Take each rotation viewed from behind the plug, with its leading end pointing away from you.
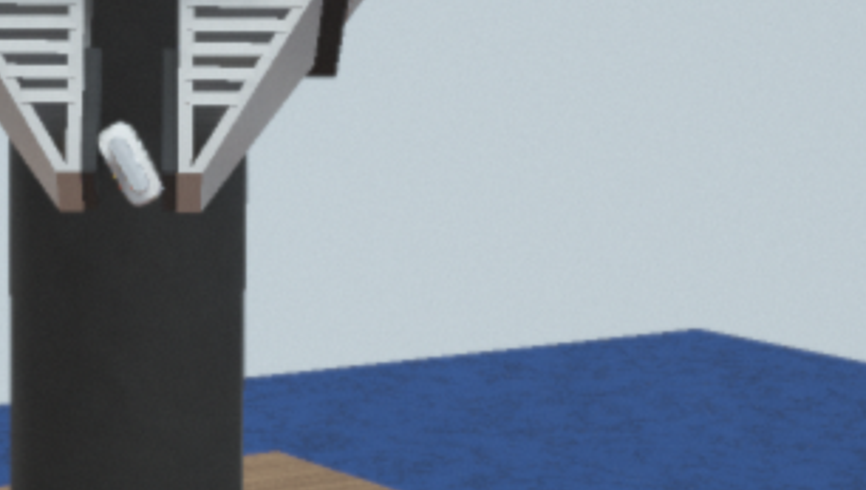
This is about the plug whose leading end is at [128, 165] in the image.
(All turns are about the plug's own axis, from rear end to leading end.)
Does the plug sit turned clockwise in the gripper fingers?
yes
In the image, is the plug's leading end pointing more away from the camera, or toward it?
toward
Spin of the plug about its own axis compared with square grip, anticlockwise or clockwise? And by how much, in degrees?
clockwise, 30.5 deg
